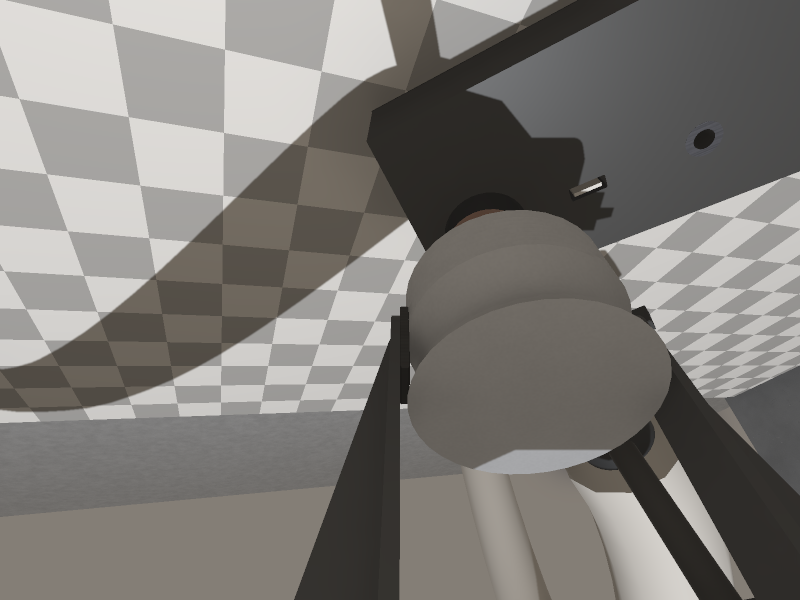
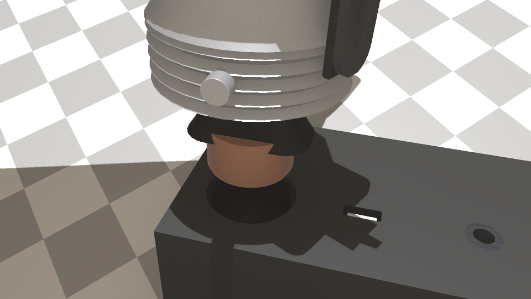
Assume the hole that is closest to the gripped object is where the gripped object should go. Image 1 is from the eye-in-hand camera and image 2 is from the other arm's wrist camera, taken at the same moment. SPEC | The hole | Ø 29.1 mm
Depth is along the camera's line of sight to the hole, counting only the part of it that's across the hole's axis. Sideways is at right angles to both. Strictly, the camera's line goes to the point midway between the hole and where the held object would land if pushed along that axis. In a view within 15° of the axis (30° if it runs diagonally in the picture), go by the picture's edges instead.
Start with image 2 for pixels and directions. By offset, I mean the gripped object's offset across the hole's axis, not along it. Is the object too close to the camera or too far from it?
Too far

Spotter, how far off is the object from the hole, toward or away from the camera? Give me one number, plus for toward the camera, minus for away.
-1.8 mm
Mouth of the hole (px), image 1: [486, 231]
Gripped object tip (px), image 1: [486, 244]
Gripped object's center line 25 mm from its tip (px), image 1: [499, 284]
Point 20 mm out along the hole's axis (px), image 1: [495, 259]
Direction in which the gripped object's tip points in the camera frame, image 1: [0.00, -0.60, 0.80]
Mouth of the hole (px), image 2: [251, 191]
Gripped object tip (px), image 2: [250, 161]
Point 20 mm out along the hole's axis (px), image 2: [252, 143]
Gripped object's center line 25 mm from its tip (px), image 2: [252, 95]
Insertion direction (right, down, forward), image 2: [-0.04, 0.82, 0.57]
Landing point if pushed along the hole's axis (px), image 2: [249, 188]
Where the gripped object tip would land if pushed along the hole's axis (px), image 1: [481, 229]

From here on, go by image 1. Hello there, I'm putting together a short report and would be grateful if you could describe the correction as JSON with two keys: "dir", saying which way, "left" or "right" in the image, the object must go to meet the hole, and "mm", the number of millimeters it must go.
{"dir": "right", "mm": 1.2}

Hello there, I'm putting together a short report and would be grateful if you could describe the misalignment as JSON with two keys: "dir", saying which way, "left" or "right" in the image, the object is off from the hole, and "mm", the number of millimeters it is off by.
{"dir": "left", "mm": 1.2}
